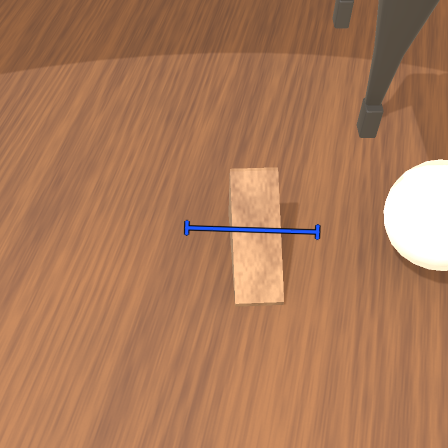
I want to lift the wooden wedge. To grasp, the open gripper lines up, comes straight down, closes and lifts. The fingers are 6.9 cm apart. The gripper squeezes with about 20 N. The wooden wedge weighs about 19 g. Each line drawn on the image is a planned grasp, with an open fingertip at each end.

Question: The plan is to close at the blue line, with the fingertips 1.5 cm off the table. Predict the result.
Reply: It's held firmly, and lifts cleanly.
